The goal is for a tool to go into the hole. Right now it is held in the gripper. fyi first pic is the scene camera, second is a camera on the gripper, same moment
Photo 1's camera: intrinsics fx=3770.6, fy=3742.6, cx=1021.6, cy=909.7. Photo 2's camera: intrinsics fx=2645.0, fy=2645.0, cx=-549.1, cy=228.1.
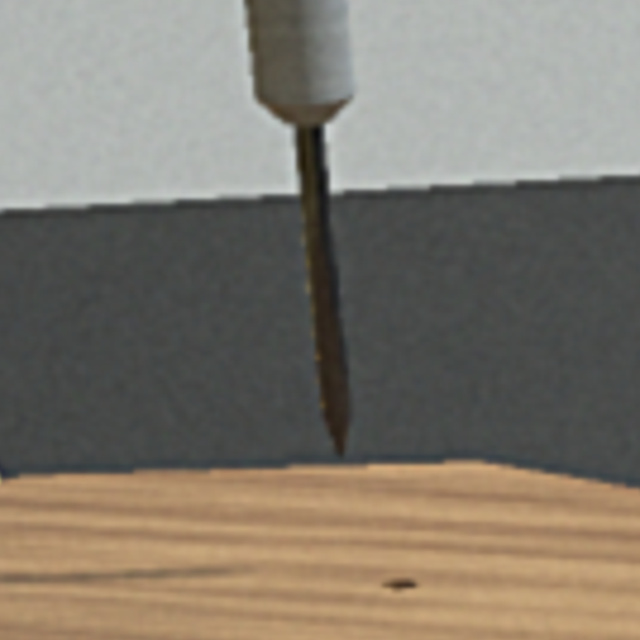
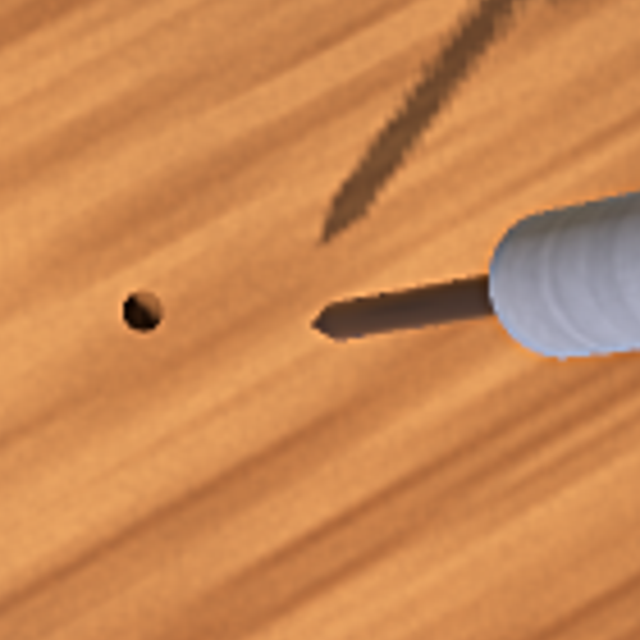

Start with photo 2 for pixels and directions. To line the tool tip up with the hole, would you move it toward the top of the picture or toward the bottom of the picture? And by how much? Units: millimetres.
1.2 mm up
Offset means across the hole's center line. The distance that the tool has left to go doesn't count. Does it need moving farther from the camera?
No.
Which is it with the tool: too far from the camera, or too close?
Too far from the camera, 7.4 mm.
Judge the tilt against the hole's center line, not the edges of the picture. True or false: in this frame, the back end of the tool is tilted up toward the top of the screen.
True
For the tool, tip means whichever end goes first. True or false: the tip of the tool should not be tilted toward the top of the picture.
False
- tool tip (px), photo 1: [341, 457]
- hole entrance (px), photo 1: [399, 585]
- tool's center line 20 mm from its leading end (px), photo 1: [316, 209]
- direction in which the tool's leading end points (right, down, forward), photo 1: [0.03, 0.93, 0.37]
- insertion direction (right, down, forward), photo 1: [-0.01, 0.95, 0.33]
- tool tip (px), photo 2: [313, 325]
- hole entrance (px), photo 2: [142, 311]
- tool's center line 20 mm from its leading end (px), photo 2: [473, 298]
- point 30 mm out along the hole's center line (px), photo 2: [356, 302]
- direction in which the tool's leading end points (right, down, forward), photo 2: [-0.12, 0.11, 0.99]
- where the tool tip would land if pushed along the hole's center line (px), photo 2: [251, 326]
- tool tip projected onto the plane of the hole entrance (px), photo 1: [347, 567]
